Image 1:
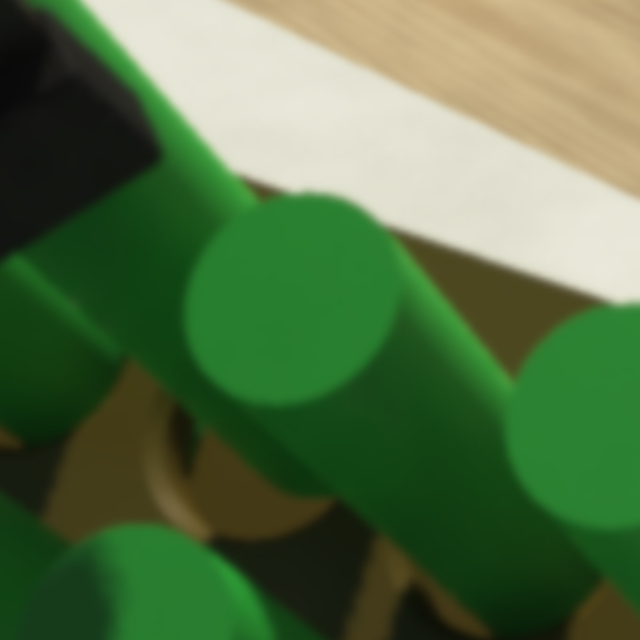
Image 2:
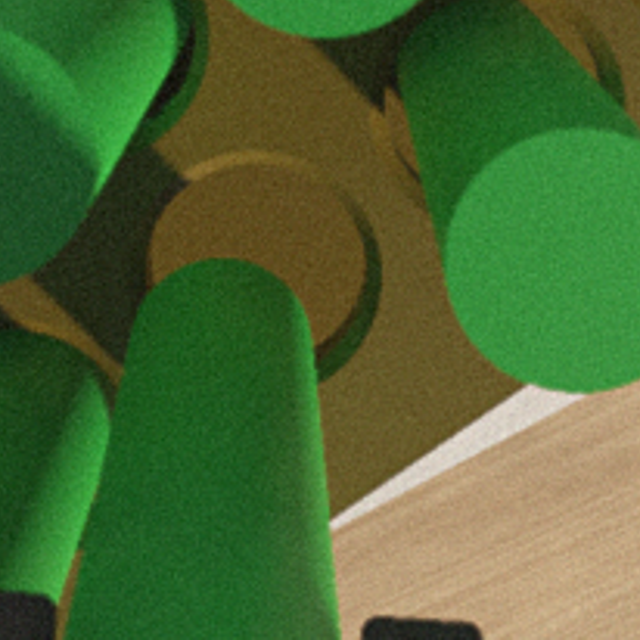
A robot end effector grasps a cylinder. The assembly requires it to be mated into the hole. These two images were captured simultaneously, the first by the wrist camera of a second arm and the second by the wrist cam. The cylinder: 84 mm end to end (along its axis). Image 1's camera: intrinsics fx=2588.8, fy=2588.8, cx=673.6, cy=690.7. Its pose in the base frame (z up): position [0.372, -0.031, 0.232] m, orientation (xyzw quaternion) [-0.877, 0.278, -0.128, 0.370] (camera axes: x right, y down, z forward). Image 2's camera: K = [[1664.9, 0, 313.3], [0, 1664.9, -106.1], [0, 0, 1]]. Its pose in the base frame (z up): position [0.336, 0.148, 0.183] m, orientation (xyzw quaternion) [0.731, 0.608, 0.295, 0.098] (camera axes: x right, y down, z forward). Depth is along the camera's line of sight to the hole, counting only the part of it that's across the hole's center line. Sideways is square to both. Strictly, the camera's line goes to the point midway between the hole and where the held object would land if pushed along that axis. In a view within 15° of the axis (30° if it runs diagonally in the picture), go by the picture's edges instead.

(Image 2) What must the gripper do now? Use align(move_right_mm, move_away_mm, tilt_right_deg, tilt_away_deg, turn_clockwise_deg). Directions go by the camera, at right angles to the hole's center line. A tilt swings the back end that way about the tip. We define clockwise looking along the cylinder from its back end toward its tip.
align(2.3, -7.8, -3, 0, 0)
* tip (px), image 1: (327, 416)
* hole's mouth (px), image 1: (258, 429)
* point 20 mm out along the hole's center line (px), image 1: (178, 357)
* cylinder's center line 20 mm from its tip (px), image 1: (248, 335)
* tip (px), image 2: (221, 345)
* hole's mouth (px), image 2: (255, 276)
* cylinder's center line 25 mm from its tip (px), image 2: (215, 438)
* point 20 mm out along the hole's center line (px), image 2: (245, 339)
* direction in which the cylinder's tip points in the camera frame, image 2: [-0.04, -0.06, 1.00]
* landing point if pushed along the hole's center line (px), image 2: (221, 344)
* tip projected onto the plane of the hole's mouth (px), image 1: (329, 418)
